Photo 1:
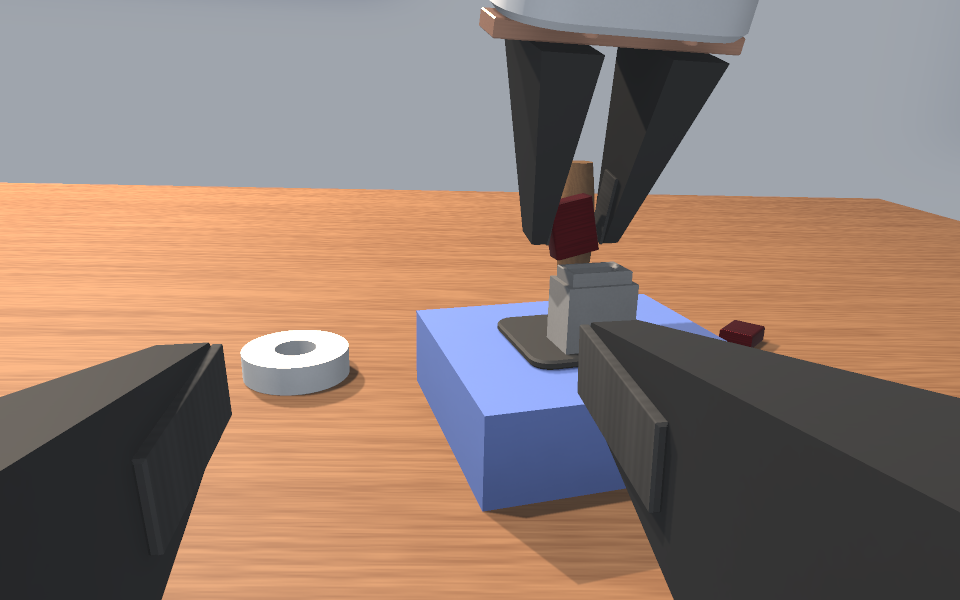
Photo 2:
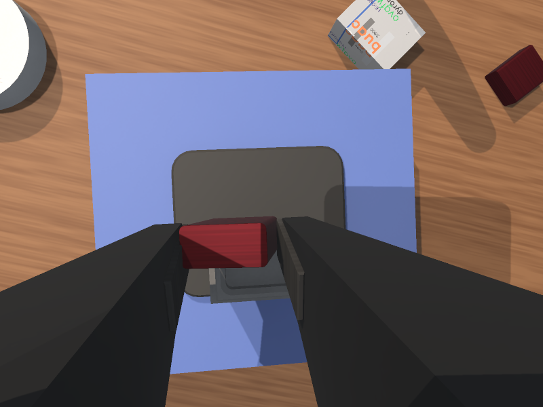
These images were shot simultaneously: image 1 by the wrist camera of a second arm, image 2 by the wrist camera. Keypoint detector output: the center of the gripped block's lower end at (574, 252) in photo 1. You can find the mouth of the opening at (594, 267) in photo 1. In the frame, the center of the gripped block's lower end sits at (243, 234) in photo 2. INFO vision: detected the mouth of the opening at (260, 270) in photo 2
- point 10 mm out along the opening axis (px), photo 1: (596, 241)
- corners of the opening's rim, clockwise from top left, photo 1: (566, 265), (611, 263), (623, 269), (577, 272)
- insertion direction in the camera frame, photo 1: [-0.02, 0.95, 0.30]
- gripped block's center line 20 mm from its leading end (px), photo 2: (224, 245)
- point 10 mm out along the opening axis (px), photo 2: (262, 279)
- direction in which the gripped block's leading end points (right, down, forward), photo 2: [0.12, -0.03, 0.99]
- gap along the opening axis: 4 mm
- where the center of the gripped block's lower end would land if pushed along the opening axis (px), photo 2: (243, 232)
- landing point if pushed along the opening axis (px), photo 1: (573, 261)

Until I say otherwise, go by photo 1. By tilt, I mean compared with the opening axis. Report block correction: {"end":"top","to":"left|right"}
{"end":"top","to":"right"}

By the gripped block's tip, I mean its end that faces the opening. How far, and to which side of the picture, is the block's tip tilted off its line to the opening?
11° to the right

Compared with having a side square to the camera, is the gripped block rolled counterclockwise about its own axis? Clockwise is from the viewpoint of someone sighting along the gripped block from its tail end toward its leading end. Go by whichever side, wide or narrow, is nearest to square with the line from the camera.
yes

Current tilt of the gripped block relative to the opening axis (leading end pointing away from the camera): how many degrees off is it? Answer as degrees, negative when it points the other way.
5

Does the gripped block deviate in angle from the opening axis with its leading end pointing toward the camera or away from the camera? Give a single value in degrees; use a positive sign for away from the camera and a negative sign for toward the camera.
5

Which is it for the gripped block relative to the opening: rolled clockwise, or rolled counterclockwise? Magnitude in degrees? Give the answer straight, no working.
0°

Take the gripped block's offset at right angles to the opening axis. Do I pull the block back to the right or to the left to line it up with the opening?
right

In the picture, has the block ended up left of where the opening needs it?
Yes

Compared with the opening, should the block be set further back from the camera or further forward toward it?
Further forward

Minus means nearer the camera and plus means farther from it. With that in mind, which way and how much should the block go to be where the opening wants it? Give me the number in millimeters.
-8 mm
